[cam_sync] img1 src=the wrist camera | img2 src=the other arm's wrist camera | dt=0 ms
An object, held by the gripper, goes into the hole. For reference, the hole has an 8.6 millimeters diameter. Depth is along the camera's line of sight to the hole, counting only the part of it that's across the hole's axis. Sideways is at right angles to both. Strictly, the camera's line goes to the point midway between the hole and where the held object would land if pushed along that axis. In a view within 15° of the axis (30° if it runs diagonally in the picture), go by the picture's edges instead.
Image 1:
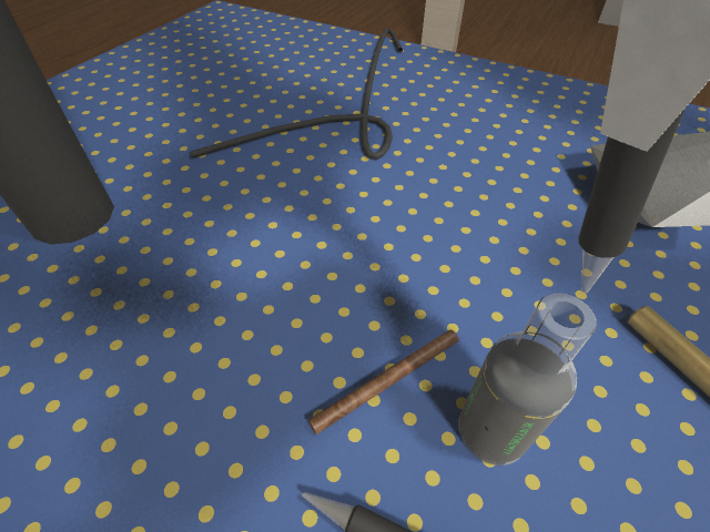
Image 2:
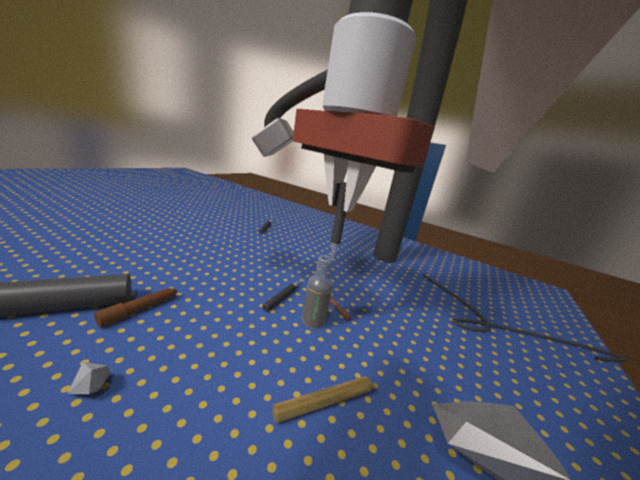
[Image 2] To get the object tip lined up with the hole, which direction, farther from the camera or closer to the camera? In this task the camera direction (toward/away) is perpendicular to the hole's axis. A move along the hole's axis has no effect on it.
farther

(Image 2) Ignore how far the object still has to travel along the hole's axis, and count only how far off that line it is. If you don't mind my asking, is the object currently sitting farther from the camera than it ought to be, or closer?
closer

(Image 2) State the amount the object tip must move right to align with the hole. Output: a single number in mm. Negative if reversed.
-7.2

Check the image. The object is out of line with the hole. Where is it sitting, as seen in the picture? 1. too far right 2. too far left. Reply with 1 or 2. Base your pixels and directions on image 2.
1

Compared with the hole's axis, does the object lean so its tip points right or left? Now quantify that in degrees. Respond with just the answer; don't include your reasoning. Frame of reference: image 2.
right, 1.1°

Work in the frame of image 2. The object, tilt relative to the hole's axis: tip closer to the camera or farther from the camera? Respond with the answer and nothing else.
closer
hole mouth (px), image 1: (567, 314)
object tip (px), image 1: (584, 291)
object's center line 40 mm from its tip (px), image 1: (626, 173)
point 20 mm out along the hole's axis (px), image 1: (599, 264)
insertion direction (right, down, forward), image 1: [0.00, 0.65, 0.76]
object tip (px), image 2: (332, 260)
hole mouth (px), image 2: (325, 258)
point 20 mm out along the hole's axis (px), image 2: (328, 240)
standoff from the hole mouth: 1.3 mm
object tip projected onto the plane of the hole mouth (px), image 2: (332, 261)
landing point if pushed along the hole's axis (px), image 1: (582, 293)
